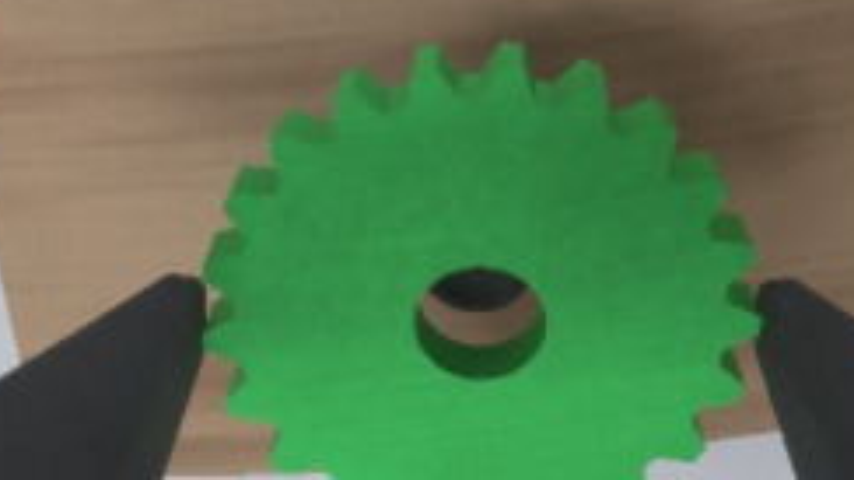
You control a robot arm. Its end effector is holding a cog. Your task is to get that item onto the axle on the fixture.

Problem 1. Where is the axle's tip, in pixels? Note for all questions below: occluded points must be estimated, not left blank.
[472, 267]

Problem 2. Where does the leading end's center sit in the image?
[480, 291]

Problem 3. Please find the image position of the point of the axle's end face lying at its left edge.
[430, 256]

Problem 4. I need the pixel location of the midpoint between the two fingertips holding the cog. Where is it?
[481, 322]

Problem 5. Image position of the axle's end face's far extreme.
[463, 303]

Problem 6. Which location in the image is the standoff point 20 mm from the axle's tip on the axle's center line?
[448, 354]

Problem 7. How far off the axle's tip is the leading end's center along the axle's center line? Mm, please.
4 mm

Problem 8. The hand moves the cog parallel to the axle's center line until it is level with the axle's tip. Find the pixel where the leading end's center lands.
[484, 273]

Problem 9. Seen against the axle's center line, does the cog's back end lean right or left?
Right

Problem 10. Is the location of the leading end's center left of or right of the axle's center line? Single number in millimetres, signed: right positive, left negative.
1

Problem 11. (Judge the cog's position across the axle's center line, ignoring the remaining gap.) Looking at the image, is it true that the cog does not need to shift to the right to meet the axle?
Yes
